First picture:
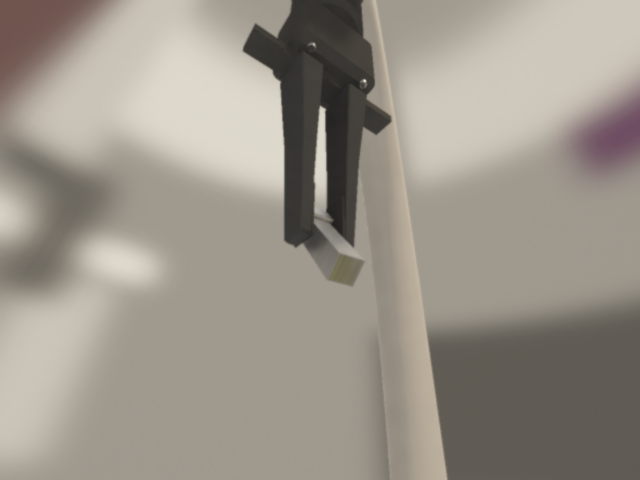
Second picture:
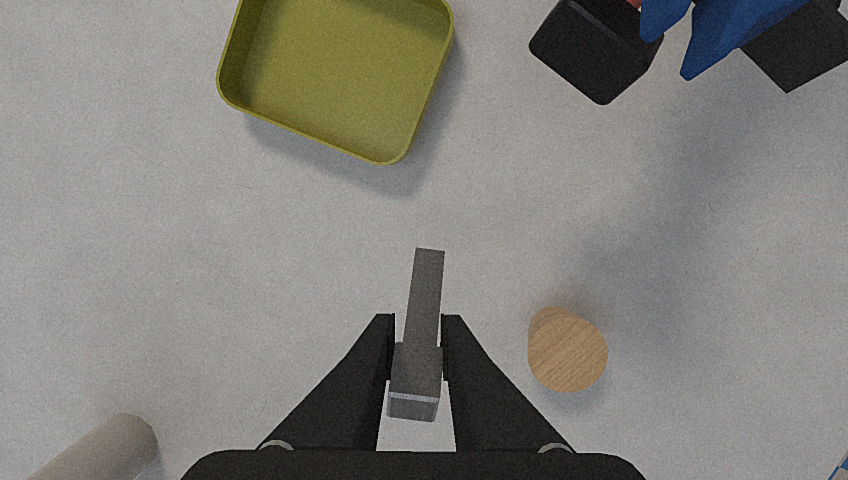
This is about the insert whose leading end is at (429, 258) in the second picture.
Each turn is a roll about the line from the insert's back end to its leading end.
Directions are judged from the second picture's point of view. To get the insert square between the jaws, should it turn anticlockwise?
Yes

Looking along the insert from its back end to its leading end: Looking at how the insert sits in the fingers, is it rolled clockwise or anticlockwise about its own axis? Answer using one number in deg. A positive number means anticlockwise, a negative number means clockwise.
-4

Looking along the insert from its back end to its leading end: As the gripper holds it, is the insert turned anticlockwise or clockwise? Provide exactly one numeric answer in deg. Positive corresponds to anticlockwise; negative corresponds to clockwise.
-4
